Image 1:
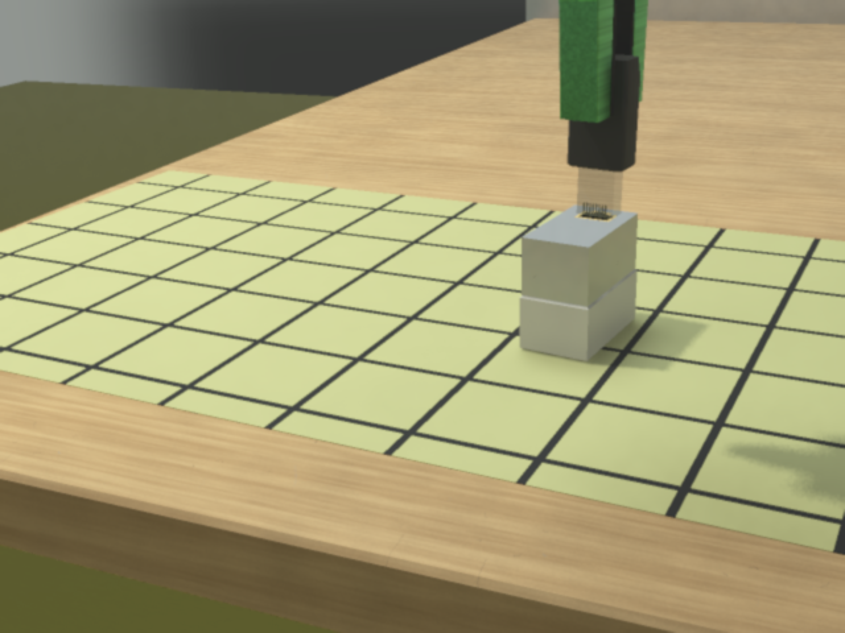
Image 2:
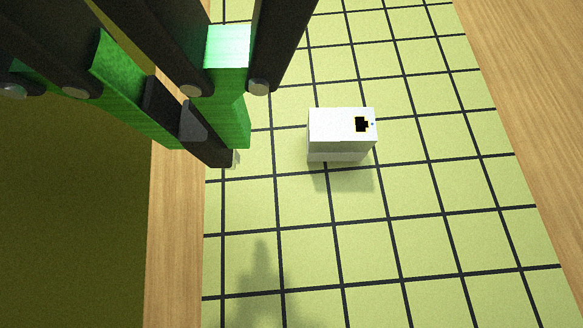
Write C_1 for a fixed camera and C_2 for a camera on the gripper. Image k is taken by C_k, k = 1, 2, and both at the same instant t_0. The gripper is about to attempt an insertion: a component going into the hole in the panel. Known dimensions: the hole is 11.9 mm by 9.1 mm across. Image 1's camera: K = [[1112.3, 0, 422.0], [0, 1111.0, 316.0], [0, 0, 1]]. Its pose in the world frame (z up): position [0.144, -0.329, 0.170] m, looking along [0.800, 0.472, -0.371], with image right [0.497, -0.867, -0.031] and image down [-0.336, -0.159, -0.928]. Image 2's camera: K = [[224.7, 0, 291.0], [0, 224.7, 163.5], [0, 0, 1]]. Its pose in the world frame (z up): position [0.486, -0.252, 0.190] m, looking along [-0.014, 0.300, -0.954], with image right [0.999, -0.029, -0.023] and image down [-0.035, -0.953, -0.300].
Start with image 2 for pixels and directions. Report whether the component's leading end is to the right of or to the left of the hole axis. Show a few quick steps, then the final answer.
Tip at (230, 160), hole at (360, 124)
Gap along the axis ≈ 27.5 mm
Pushed straight in, it lands at (241, 173)
Its miss has a component of 114.8 px left
Scale that way ≈ 1.45 px/mm
Offset = 114.8 / 1.45 = 79.2 mm
Final answer: Left
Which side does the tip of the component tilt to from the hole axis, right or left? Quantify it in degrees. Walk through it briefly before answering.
Tip at (230, 160)
30 mm back along its center line: (211, 138)
If it were straight, that would be at (210, 137)
The difference has a component of 1.2 px right
At about 2.31 px/mm, that's 1.2 / 2.31 = 0.5 mm
Its tail end leans asin(0.5 / 30) = 1° that way, so its tip points left
Final answer: 1° left
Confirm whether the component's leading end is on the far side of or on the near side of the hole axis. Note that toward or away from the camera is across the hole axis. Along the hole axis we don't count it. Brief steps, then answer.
Image 2: tip at (230, 160), hole at (360, 124)
Image 1: tip at (598, 214), hole at (596, 216)
Let g be the gap along the axis, d the offset away from image 2's camera, and s the offset to the right in image 2
s ≈ -79.1 mm
In image 2 it looks -48.1 mm out along the axis: 0.52 g + 0.76 d + 0.39 s = -48.1
In image 1 it looks 0.7 mm out along the axis: 0.96 g + 0.13 d + 0.26 s = 0.7
Solving: g = 27.8 mm, d = -41.7 mm
Final answer: Near side
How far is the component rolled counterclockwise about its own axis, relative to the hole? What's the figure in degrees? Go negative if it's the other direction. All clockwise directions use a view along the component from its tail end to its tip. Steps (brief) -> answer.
Across its tip, its midline runs from (222, 160) to (238, 160)
Matched to the hole, that would run from (222, 160) to (238, 160)
So it's rolled about 0°
Final answer: 0
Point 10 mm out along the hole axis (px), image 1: (596, 191)
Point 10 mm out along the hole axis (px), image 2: (364, 117)
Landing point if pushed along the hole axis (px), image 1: (596, 299)
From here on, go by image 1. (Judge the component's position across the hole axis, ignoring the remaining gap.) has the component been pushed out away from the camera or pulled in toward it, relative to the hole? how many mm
pulled in toward the camera, 89.3 mm
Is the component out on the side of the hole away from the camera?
No
